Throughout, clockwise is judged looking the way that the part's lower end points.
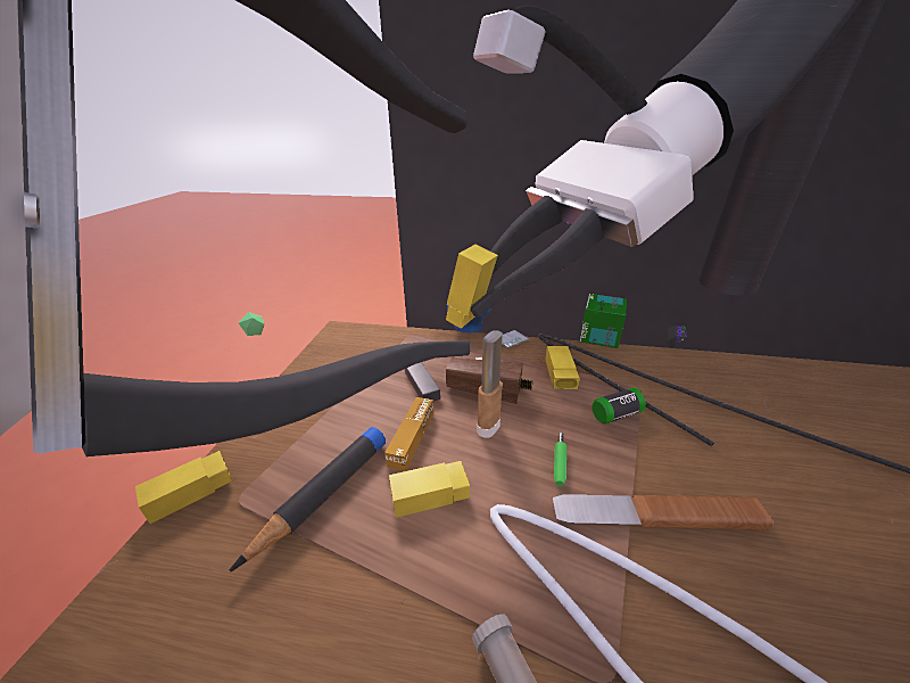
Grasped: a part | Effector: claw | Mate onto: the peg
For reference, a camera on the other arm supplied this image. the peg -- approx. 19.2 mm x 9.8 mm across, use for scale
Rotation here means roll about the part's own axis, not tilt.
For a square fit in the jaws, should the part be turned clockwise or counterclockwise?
clockwise
